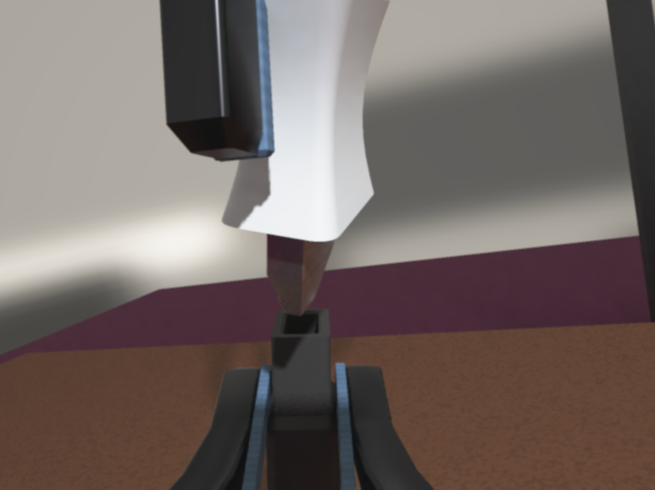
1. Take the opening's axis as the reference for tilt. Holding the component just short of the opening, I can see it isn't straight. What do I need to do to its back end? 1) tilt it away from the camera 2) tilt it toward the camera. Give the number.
1
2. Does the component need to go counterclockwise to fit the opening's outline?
Yes
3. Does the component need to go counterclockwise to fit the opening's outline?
Yes
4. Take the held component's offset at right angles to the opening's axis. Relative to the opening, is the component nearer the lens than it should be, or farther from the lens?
Nearer
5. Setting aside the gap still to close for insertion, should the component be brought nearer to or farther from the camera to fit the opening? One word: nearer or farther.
farther
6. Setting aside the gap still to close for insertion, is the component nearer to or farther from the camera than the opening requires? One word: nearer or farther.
nearer
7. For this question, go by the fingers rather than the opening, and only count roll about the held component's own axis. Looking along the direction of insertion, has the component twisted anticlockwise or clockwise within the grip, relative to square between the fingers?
anticlockwise
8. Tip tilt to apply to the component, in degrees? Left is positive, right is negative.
-3.0°
